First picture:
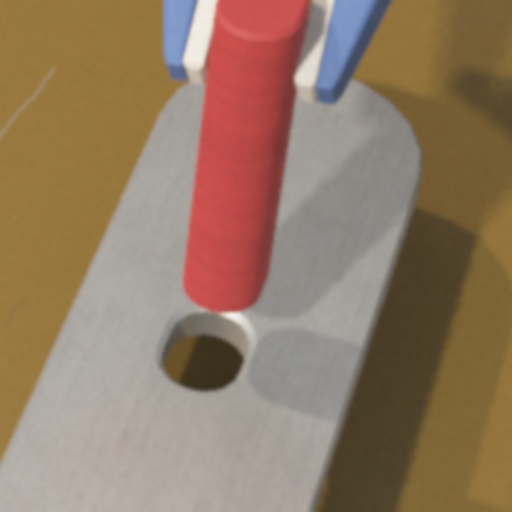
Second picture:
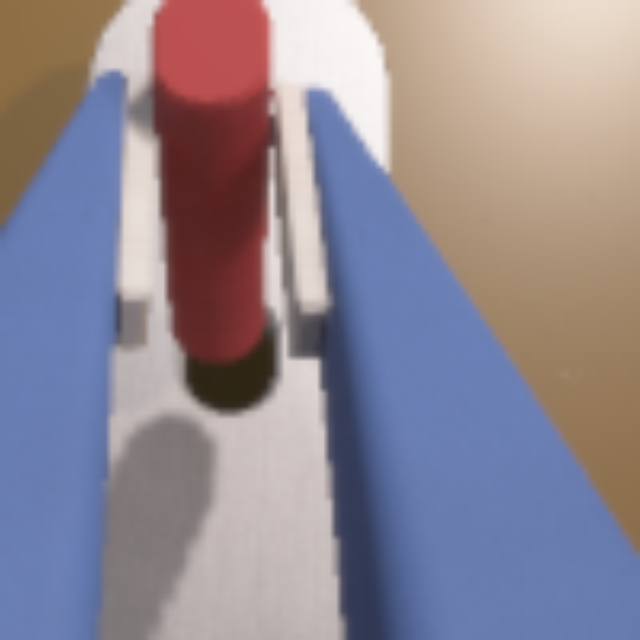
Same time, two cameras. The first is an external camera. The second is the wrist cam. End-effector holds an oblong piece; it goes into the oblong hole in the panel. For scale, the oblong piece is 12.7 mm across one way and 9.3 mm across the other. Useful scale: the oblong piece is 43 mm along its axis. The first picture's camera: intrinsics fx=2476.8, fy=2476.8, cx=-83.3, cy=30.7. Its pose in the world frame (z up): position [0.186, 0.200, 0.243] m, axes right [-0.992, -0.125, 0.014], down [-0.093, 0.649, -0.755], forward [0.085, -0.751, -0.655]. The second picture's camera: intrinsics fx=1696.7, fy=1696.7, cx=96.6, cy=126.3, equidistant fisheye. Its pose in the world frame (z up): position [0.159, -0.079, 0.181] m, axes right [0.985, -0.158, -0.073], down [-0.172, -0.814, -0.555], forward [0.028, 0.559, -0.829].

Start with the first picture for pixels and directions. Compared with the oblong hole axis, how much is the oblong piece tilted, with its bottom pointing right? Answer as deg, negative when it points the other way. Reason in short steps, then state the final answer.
Bottom at (225, 276)
30 mm back along its center line: (251, 88)
If it were straight, that would be at (252, 86)
The difference has a component of 0.6 px left
At about 9.3 px/mm, that's 0.6 / 9.3 = 0.1 mm
Its top leans asin(0.1 / 30) = 0° that way
Answer: 0

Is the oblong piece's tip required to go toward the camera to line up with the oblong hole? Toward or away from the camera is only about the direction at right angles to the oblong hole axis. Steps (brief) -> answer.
The first picture: bottom at (225, 276), oblong hole at (205, 346)
The second picture: bottom at (217, 306), oblong hole at (229, 352)
Let g be the gap along the axis, d the offset away from the first picture's camera, and s the offset to the right in the first picture
s ≈ 1.2 mm
In the first picture it looks 8.4 mm out along the axis: 0.67 g + 0.74 d = 8.4
In the second picture it looks 4.5 mm out along the axis: 0.44 g - 0.89 d - 0.11 s = 4.5
Solving: g = 11.8 mm, d = 0.6 mm
Answer: Yes

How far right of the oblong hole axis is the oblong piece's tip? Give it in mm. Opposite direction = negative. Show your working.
Bottom at (225, 276), oblong hole at (205, 346)
Gap along the axis ≈ 11.8 mm
Pushed straight in, it lands at (216, 344)
Its miss has a component of 10.1 px right
Scale that way ≈ 8.44 px/mm
Offset = 10.1 / 8.44 = 1.2 mm
Answer: 1.2

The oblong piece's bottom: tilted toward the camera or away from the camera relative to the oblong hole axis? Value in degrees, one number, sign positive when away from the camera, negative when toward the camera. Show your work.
If it were straight, the oblong piece would be seen about 44° from end-on
It's seen about 43° from end-on
Its top leans 44 - 43 = 1° toward the camera, so its bottom points away from the camera
Answer: 1
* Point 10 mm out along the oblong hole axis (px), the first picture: (213, 289)
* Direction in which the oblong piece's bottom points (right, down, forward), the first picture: [-0.01, 0.75, 0.67]
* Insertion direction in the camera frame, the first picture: [-0.01, 0.76, 0.66]
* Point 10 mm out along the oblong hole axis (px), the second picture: (229, 308)
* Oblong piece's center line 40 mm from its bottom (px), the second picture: (211, 62)
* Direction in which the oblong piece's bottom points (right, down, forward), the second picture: [0.07, 0.57, 0.82]
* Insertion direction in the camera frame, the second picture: [0.07, 0.55, 0.83]
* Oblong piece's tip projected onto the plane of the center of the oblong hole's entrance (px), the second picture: (219, 359)
